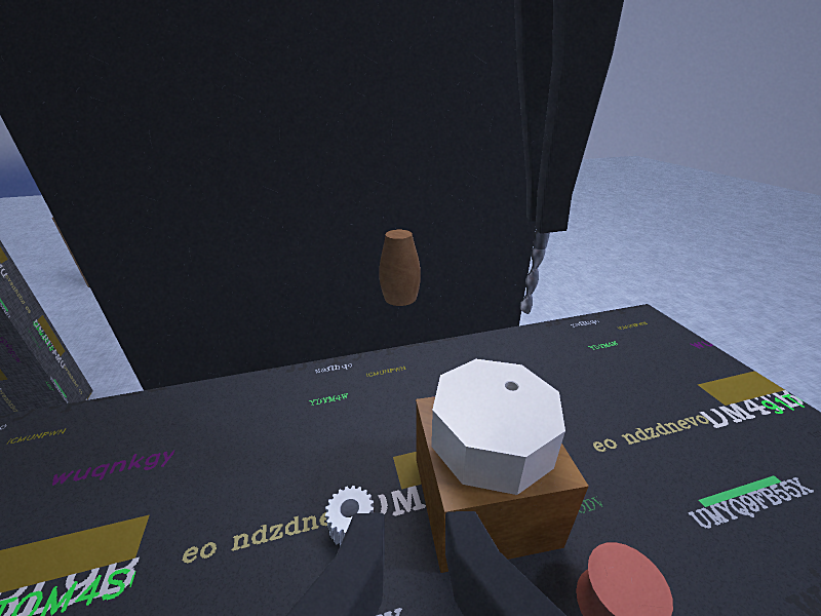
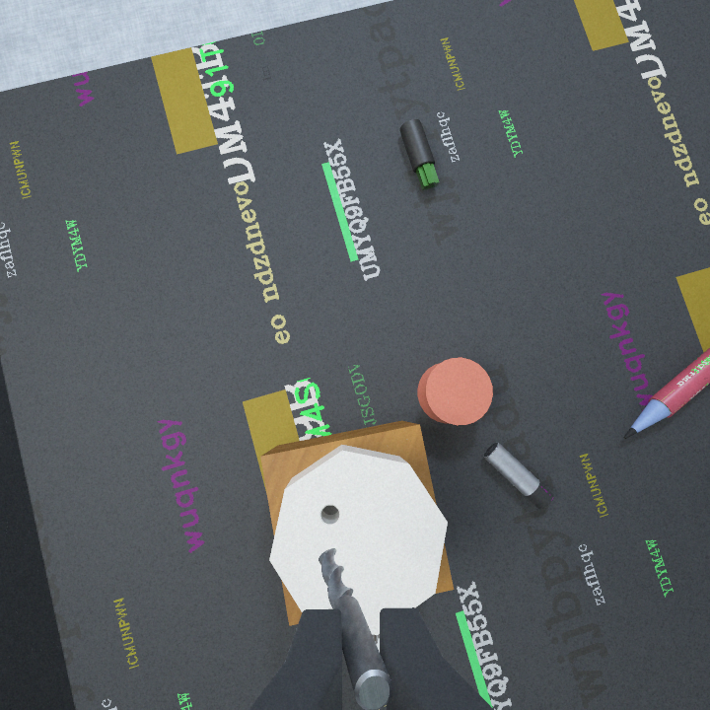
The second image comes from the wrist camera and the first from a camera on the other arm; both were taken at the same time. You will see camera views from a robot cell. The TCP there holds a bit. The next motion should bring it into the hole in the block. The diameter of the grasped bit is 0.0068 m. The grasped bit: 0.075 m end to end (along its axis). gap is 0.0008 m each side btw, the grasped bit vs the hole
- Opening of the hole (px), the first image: [511, 385]
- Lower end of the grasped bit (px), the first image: [524, 310]
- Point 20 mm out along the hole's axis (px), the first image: [515, 361]
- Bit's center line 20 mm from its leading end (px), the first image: [531, 282]
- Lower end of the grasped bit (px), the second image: [327, 555]
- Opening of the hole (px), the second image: [330, 514]
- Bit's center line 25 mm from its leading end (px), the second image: [337, 583]
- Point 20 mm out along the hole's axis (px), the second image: [329, 526]
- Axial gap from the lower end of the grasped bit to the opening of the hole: 57 mm
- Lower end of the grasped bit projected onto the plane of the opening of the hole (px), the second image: [330, 514]
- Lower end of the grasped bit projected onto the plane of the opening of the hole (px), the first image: [511, 385]

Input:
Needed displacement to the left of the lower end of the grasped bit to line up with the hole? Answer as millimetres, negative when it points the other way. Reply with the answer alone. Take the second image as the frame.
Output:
0

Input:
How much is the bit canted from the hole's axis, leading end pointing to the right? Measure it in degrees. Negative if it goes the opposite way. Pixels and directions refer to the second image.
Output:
-7

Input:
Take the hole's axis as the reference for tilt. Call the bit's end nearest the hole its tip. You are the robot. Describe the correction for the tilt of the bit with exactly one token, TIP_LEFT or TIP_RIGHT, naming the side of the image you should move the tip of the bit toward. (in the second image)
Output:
TIP_RIGHT
